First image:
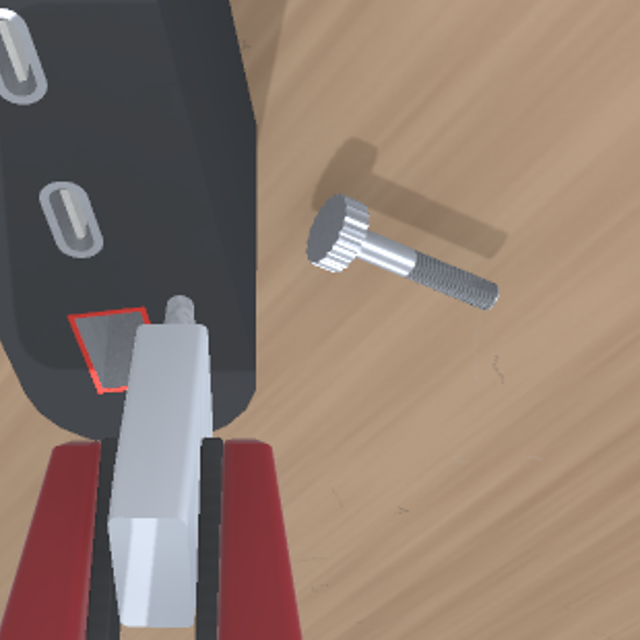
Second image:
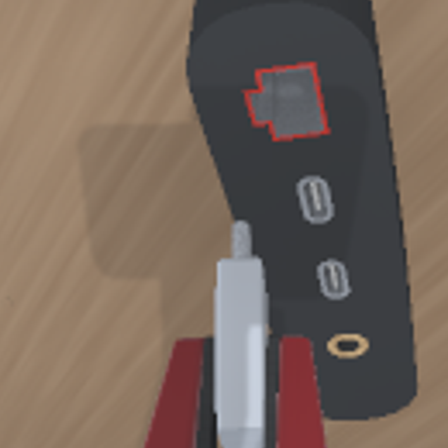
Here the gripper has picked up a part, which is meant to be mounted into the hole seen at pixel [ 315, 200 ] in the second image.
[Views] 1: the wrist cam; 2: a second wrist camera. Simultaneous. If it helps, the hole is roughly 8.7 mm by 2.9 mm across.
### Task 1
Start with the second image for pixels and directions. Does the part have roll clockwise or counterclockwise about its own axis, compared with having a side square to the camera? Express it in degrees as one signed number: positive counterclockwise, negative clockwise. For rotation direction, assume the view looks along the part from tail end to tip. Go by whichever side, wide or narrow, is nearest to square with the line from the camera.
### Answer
4.4

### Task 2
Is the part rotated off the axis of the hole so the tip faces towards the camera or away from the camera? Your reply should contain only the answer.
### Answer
towards

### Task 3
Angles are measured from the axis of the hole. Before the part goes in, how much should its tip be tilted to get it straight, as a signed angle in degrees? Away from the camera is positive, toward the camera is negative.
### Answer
+11.9°

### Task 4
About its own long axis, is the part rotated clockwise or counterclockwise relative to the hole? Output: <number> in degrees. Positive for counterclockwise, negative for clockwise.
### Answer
-7.9

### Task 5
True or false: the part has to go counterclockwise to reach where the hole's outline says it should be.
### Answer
True.

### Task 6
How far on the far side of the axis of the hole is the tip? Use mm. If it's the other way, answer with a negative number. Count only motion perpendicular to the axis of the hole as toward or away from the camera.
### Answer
-4

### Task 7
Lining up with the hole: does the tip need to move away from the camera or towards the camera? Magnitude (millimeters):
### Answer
away, 4 mm
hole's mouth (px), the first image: [71, 220]
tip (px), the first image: [182, 329]
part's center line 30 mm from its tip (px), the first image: [153, 563]
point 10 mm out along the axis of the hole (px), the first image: [63, 298]
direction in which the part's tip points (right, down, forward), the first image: [0.10, -0.66, 0.75]
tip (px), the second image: [242, 234]
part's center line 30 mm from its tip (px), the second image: [243, 433]
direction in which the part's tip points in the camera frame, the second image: [0.00, -0.91, 0.41]
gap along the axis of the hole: 11 mm
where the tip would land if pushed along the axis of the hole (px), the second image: [244, 183]
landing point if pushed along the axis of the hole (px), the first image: [185, 247]
